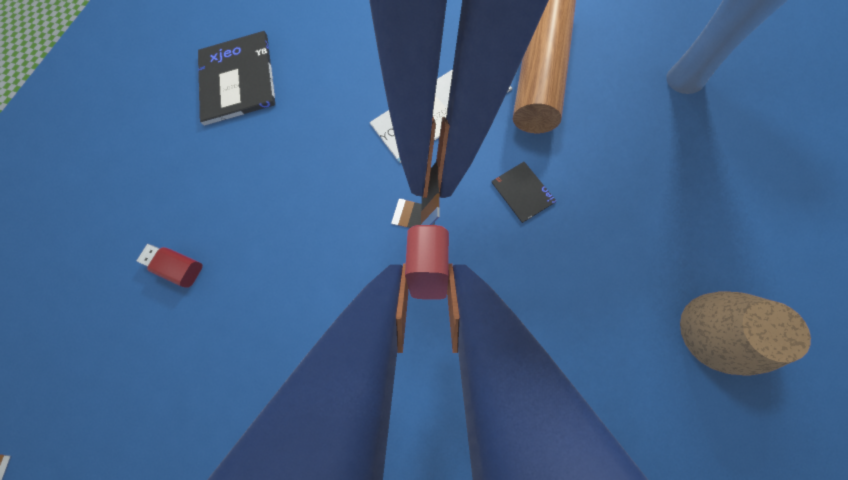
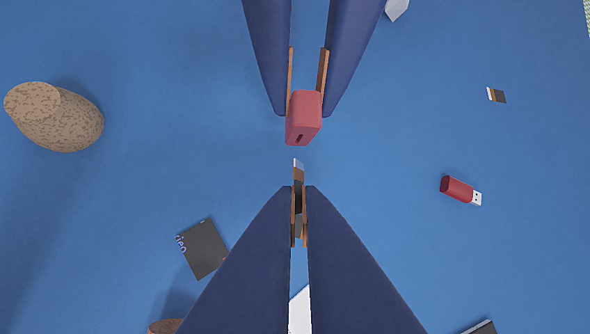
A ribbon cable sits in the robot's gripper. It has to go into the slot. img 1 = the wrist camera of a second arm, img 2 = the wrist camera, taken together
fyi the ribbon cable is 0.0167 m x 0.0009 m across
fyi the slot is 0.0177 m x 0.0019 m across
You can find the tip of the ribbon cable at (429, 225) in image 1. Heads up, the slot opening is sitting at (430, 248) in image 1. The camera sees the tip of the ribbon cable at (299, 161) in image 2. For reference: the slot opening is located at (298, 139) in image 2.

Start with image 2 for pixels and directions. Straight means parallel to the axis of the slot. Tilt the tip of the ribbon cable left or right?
Right
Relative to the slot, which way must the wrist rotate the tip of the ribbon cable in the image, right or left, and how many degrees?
Right, 2 degrees
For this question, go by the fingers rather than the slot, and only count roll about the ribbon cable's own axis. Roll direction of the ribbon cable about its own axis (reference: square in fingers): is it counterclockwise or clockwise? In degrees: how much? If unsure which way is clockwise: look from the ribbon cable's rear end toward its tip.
Counterclockwise, 15°
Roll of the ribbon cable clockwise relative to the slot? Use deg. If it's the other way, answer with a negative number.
-24
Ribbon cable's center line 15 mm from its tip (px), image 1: (429, 192)
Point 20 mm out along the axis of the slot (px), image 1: (432, 201)
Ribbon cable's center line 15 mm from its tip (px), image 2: (299, 191)
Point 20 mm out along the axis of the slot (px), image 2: (297, 179)
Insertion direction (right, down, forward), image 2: [0.02, -0.98, 0.18]
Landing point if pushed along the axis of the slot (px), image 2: (299, 141)
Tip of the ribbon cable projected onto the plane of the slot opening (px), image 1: (428, 250)
